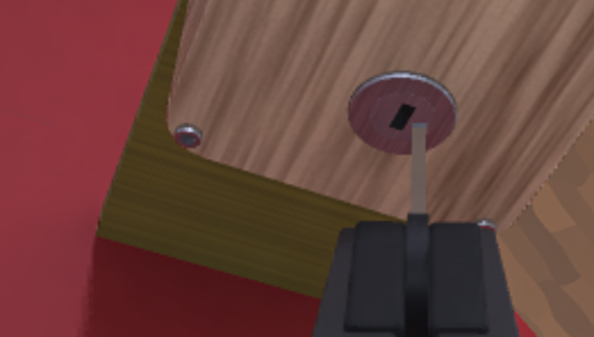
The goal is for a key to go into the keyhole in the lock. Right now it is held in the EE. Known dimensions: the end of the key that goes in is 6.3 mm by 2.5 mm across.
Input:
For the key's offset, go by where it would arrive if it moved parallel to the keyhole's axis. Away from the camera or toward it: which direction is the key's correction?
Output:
Away from the camera.

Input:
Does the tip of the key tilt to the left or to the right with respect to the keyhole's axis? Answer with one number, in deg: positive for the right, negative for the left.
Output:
-1

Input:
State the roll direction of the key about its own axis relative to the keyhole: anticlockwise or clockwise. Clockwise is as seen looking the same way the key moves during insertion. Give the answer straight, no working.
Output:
anticlockwise

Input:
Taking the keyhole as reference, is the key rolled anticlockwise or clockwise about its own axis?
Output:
anticlockwise

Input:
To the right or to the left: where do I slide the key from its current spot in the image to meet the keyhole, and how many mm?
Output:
To the left, 3.1 mm

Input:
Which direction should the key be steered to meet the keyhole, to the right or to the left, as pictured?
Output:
It should be steered to the left.

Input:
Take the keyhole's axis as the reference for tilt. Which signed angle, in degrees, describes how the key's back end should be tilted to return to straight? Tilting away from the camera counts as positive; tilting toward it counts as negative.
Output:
-3°

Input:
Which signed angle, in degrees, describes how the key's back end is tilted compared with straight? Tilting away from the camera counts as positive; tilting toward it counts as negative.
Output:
+3°

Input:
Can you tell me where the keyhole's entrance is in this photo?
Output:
[402, 117]

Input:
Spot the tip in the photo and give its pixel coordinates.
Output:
[419, 126]

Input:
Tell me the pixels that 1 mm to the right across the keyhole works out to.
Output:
5.4

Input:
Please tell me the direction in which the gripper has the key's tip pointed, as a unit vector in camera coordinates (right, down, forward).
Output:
[0.01, -0.82, 0.58]

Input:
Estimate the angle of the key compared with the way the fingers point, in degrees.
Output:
26°

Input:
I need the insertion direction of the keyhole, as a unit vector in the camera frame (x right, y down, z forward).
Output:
[0.01, -0.78, 0.62]

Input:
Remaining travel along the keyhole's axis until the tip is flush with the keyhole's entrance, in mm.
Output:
6.5 mm

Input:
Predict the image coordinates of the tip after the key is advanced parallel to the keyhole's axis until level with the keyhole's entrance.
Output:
[419, 101]
